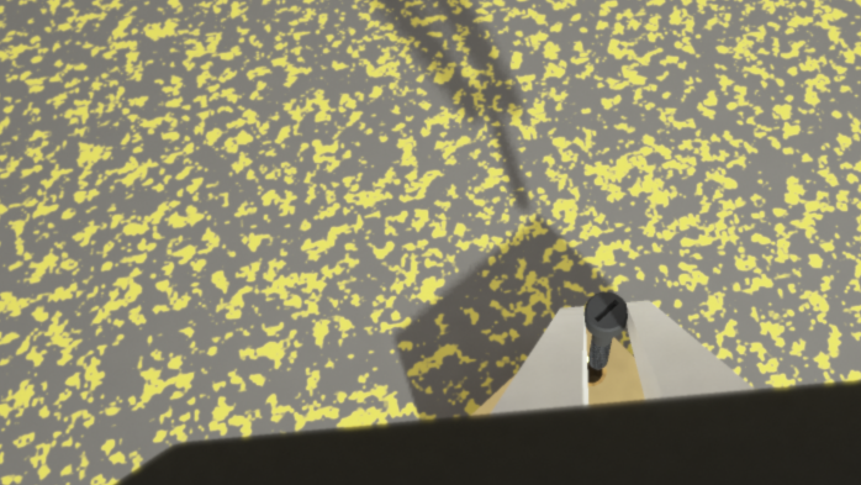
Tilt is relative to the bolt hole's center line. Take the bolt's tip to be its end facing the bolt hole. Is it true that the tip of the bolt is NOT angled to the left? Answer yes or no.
no
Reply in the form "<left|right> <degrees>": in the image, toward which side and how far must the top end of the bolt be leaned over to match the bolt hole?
left 5
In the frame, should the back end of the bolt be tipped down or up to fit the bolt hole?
down
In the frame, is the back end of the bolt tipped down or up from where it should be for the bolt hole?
up
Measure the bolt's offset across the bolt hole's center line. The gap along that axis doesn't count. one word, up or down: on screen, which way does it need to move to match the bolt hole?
up
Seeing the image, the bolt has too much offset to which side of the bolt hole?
The right
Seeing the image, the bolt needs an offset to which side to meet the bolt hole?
The left
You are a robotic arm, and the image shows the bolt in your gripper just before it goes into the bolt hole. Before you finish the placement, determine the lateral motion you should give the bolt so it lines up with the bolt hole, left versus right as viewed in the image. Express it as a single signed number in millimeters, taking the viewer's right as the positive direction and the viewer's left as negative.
-2.5 mm
